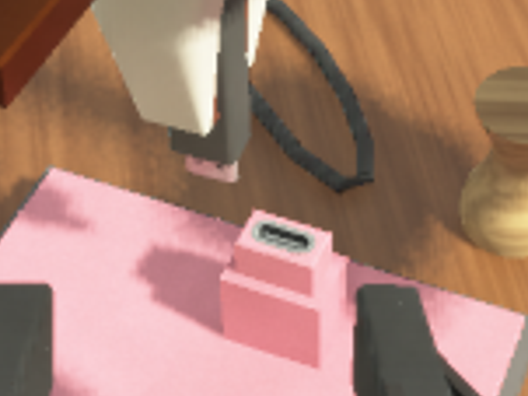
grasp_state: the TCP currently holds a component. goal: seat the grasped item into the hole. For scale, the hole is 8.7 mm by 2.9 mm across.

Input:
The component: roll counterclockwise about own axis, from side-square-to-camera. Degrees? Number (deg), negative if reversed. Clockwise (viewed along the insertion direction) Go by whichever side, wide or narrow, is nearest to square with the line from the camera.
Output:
-25
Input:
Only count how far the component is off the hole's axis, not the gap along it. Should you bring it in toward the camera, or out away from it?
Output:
In toward the camera
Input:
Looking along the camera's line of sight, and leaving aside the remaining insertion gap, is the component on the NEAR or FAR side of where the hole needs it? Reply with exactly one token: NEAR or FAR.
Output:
FAR
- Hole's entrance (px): [283, 237]
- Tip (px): [213, 172]
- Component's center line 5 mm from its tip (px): [211, 151]
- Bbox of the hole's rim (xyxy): [257, 225, 309, 249]
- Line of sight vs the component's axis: 41°
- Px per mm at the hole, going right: 6.3
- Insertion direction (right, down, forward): [-0.08, 0.68, 0.73]
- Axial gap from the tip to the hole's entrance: 9.7 mm
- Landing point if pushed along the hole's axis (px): [216, 212]
